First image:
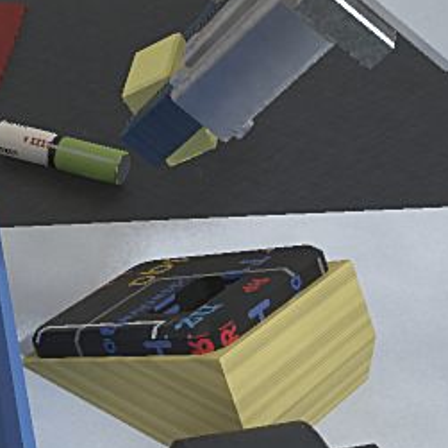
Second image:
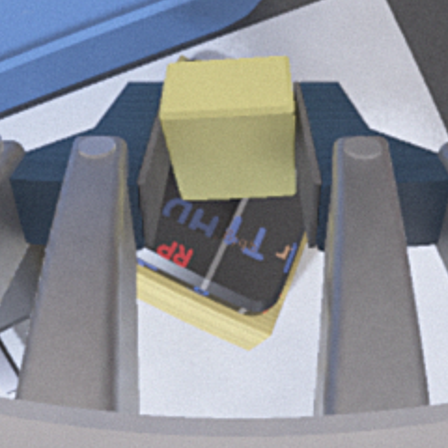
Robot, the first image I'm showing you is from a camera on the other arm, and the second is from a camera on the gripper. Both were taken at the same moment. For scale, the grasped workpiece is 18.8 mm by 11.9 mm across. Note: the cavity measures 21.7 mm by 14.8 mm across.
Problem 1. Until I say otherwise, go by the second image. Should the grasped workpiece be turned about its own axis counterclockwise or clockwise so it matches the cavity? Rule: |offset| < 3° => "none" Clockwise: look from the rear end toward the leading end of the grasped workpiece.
clockwise
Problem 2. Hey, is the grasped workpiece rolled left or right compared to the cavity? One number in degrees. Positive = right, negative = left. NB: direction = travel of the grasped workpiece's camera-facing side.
+21
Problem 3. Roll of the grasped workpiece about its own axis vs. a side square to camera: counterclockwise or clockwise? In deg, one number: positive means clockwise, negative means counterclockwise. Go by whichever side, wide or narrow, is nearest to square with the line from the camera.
+6
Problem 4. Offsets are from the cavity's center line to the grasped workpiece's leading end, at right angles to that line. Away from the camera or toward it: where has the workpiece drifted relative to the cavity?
Toward it
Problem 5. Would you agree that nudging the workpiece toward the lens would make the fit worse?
Yes
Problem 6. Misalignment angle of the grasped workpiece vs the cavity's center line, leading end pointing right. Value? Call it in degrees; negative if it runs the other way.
+20
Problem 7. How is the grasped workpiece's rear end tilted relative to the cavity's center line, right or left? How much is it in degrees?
left, 20°
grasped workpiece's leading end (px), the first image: (199, 135)
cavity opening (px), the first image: (196, 293)
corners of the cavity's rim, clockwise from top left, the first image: (144, 314), (199, 277), (248, 272), (193, 311)
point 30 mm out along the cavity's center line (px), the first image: (154, 173)
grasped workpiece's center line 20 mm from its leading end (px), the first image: (152, 66)
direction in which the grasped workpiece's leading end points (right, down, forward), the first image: [0.59, 0.73, 0.35]
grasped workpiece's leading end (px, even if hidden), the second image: (238, 171)
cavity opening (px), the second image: (191, 196)
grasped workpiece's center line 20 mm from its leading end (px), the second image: (227, 88)
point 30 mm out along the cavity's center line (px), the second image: (218, 128)
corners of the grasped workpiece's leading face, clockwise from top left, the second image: (190, 150), (287, 145), (291, 194), (186, 199)
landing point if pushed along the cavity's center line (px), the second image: (200, 245)
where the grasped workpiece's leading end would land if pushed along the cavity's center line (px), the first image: (248, 278)
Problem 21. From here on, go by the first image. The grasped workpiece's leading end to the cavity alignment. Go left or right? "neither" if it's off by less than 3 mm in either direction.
left
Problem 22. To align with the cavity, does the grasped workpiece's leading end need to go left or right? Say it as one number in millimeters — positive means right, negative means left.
-12.2
